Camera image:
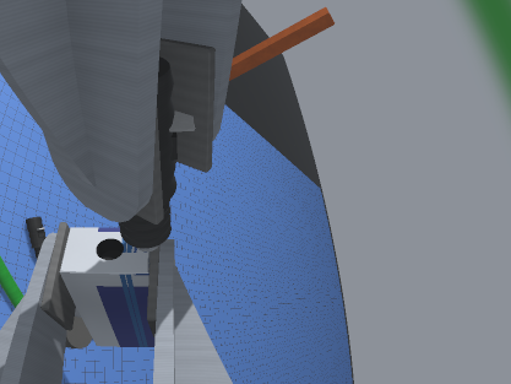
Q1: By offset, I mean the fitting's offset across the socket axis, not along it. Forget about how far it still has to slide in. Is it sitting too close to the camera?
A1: Yes

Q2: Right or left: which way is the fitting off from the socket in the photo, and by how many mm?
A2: Right, 10.6 mm
